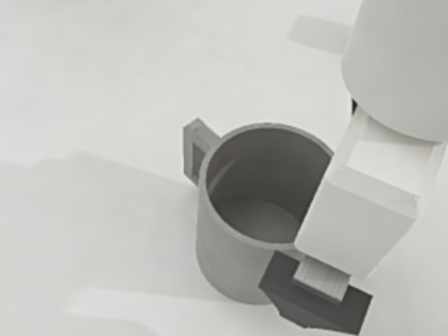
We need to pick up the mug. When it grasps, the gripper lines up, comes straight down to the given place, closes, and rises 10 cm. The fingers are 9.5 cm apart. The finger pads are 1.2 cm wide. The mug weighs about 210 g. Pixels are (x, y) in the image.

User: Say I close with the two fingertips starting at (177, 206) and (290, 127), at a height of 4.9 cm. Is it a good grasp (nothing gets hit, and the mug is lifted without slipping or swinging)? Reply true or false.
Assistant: true
